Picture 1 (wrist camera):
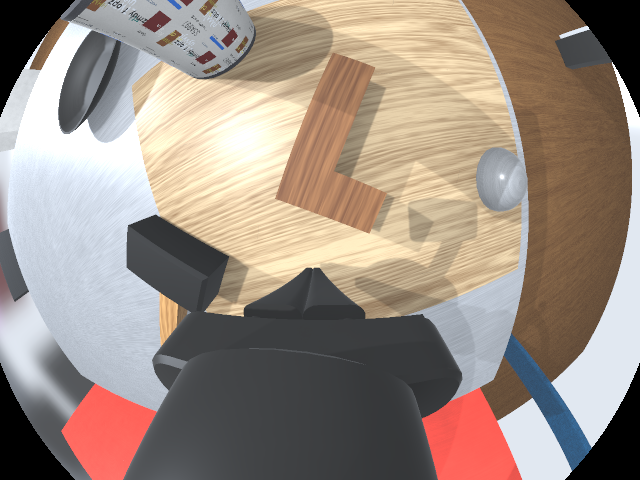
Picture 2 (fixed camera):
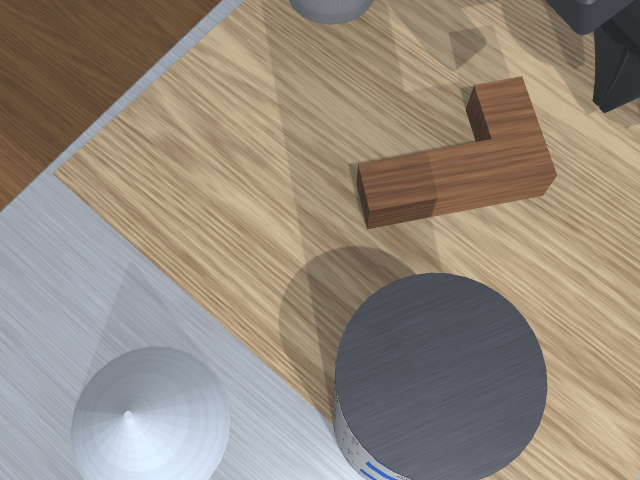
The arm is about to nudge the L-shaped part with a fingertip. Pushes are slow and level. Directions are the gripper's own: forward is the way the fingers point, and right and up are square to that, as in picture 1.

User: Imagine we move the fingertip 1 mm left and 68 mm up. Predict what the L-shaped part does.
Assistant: It slides, and turns clockwise by about 10° (seen from above).

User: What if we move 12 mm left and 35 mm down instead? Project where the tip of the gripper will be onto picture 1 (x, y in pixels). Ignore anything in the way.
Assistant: (299, 313)

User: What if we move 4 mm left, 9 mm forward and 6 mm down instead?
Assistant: (308, 274)

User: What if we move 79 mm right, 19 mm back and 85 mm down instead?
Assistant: (409, 367)

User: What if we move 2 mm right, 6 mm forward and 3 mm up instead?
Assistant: (316, 265)

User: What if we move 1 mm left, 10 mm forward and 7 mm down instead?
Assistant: (312, 274)

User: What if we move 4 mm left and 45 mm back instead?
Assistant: (298, 315)

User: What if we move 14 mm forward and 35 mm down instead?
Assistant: (315, 302)
